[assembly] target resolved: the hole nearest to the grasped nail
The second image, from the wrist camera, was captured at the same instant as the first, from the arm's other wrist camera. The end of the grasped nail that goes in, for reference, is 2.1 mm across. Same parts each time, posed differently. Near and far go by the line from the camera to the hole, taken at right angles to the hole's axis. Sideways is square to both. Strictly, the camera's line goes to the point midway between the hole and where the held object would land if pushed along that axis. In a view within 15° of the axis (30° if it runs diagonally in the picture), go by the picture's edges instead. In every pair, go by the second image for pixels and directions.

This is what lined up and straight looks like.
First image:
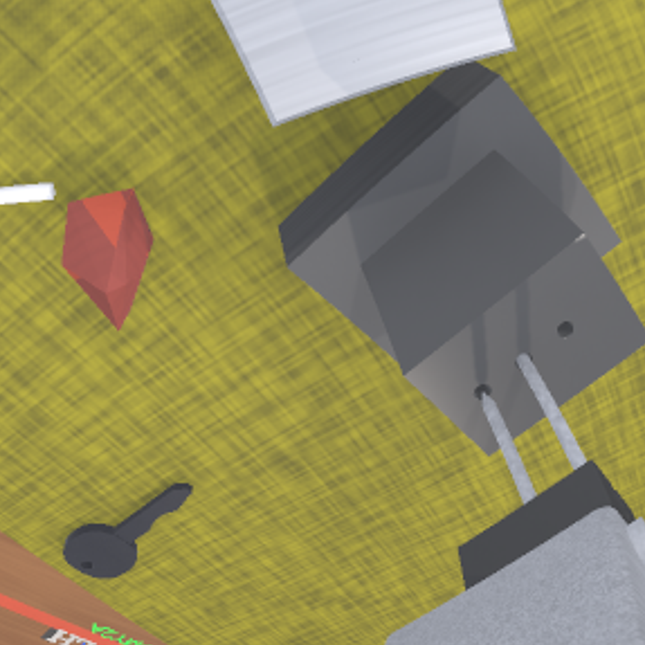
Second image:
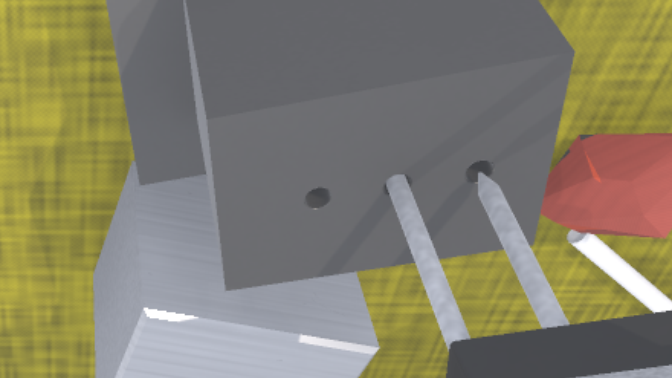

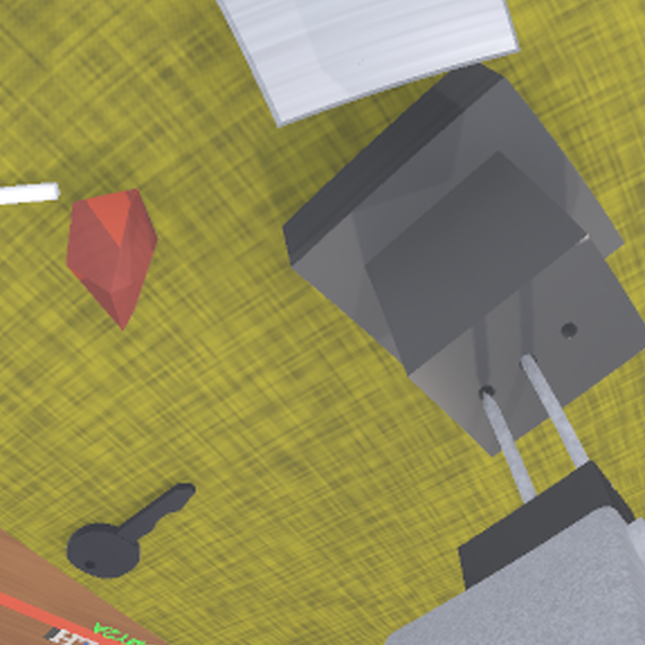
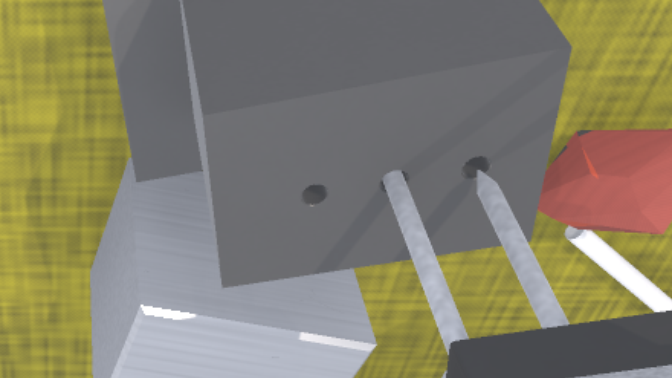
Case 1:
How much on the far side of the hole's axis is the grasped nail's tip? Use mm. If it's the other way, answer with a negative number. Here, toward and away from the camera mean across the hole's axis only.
0.3
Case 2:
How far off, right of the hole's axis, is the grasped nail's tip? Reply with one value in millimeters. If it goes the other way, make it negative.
0.1
